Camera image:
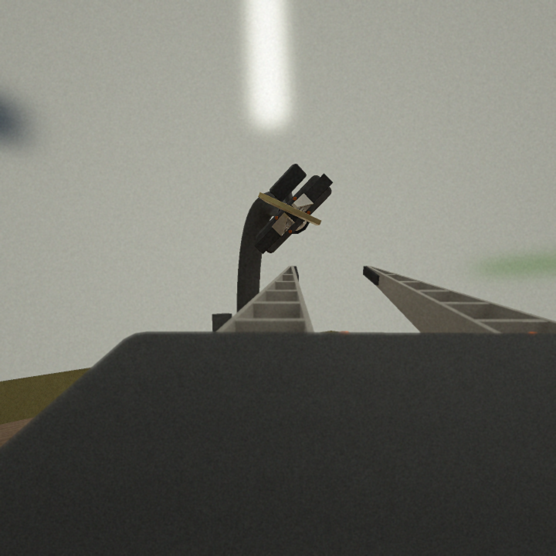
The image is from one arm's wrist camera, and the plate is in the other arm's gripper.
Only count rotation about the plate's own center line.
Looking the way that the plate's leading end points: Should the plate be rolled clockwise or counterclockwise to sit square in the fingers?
Counterclockwise
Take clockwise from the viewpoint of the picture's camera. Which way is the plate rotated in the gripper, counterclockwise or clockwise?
Counterclockwise
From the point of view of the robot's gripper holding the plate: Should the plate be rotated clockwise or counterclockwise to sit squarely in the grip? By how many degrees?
Counterclockwise, 20°
